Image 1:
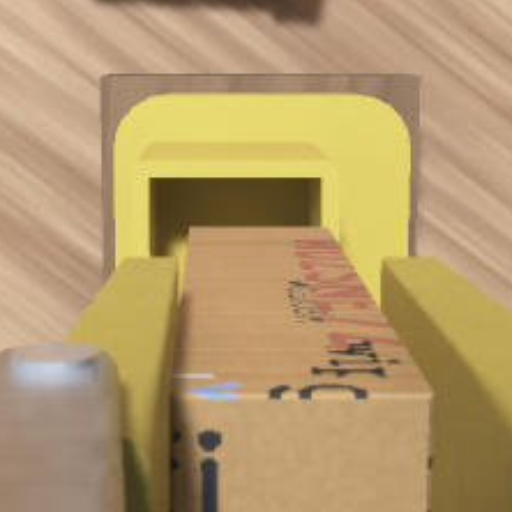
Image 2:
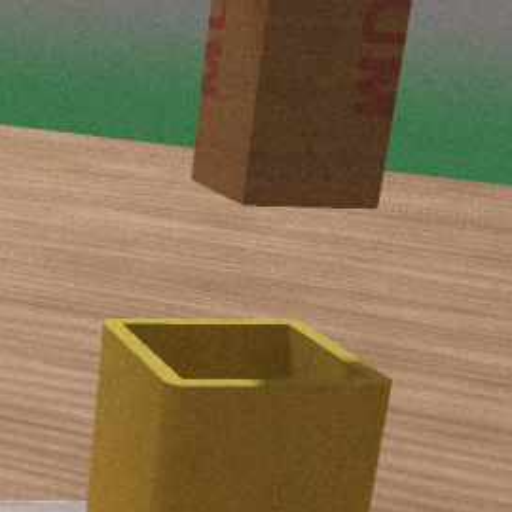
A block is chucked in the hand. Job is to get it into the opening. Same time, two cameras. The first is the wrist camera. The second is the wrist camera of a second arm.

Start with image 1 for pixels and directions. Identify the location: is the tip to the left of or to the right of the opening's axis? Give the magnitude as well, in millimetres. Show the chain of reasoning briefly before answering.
Tip at (258, 294), opening at (235, 262)
Gap along the axis ≈ 21.7 mm
Pushed straight in, it lands at (252, 265)
Its miss has a component of 17.7 px to the right
Scale that way ≈ 6.48 px/mm
Offset = 17.7 / 6.48 = 2.7 mm
So: right, 2.7 mm
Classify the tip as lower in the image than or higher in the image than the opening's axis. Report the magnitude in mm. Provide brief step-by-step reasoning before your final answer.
Tip at (258, 294), opening at (235, 262)
Gap along the axis ≈ 21.7 mm
Pushed straight in, it lands at (252, 265)
Its miss has a component of 3.2 px toward the bottom of the picture
Scale that way ≈ 6.38 px/mm
Offset = 3.2 / 6.38 = 0.5 mm
So: lower, 0.5 mm
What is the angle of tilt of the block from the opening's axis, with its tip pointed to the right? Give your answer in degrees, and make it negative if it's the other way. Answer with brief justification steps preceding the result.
Tip at (258, 294)
50 mm back along its center line: (277, 397)
If it were straight, that would be at (277, 397)
The difference has a component of 0.0 px to the right
At about 10.35 px/mm, that's 0.0 / 10.35 = 0.0 mm
Its tail end leans asin(0.0 / 50) = 0° that way
So: 0
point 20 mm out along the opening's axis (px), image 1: (237, 288)
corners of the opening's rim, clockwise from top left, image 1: (148, 177), (322, 177), (319, 346), (150, 346)
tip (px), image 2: (280, 194)
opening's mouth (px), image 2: (240, 349)
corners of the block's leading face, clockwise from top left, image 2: (190, 181), (315, 184), (377, 209), (242, 206)
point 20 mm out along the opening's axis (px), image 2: (258, 206)
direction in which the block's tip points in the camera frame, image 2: [-0.06, 0.93, 0.36]
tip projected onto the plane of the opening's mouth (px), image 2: (259, 350)
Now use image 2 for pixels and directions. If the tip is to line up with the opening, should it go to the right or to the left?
left
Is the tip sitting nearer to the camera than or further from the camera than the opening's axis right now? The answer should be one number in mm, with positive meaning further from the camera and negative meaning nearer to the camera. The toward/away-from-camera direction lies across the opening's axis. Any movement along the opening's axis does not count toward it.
+0.7
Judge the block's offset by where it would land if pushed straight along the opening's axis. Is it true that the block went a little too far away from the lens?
Yes
